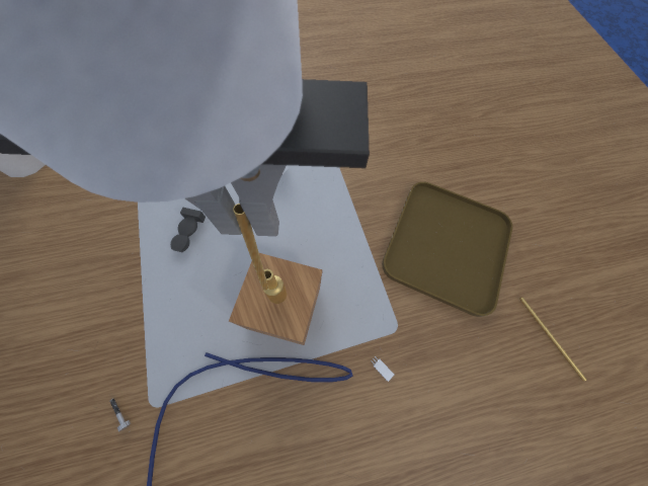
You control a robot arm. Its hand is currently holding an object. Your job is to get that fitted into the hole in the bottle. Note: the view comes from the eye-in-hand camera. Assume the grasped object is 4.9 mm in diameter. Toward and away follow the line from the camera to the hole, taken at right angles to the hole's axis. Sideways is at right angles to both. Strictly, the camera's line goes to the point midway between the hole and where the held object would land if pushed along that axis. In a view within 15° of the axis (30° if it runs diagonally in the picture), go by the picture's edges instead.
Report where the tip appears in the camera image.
[265, 287]

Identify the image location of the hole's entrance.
[267, 274]

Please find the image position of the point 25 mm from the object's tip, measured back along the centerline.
[262, 277]

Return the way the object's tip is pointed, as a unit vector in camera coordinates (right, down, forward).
[-0.11, 0.40, 0.91]

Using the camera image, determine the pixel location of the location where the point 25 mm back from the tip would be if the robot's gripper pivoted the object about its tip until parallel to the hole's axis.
[259, 278]

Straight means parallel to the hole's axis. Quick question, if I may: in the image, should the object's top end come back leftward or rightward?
It should come back 4° leftward.

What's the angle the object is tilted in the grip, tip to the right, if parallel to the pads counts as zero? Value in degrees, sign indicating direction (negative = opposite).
-5

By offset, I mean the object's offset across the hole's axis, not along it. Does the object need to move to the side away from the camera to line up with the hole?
Yes

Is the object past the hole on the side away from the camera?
No
